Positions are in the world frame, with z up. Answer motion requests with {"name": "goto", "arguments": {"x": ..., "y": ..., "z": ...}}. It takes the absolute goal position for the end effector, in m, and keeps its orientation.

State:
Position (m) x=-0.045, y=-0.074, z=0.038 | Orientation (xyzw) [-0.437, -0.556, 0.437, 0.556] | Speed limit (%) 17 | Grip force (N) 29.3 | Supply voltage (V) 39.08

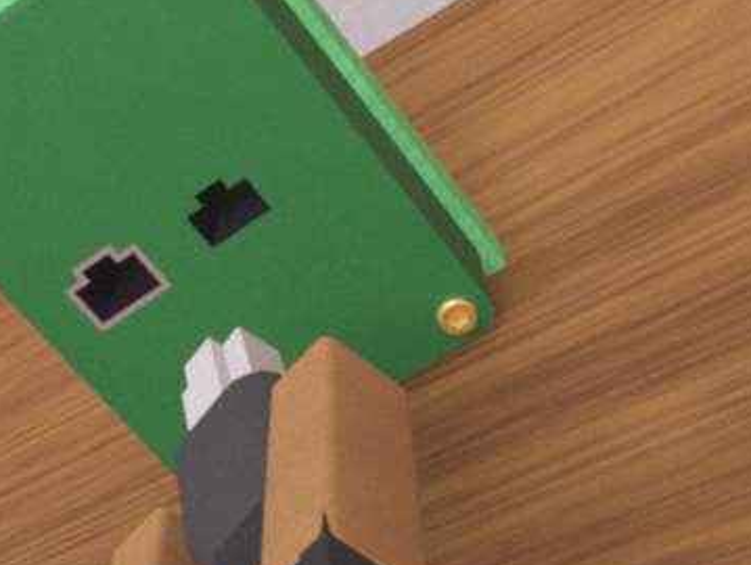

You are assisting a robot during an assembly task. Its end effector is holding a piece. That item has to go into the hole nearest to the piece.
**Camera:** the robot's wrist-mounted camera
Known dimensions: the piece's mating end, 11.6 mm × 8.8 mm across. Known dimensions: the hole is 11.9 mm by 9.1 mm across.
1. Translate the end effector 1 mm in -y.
{"name": "goto", "arguments": {"x": -0.045, "y": -0.075, "z": 0.038}}
